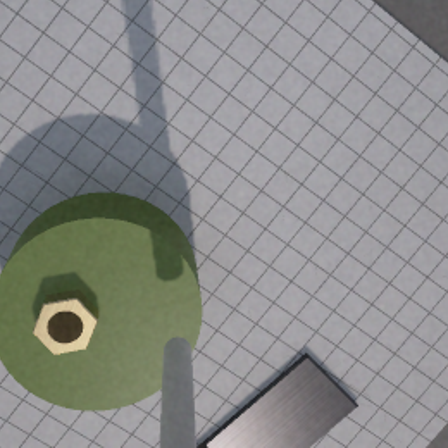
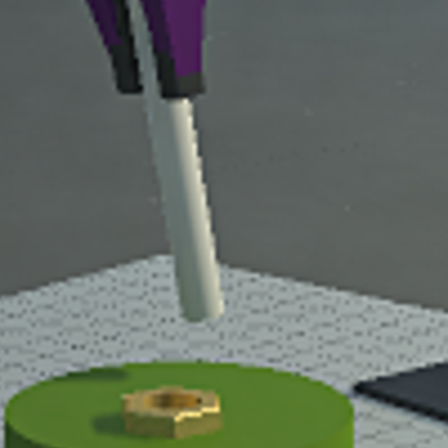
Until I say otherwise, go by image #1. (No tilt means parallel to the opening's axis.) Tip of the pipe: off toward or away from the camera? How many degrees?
Away, 8°
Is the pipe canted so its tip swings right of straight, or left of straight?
Right
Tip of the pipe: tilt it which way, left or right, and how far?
3° to the left
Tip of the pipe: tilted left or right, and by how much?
Right by 3°
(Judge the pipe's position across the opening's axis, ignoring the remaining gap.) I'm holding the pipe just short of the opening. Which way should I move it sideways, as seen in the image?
Left.
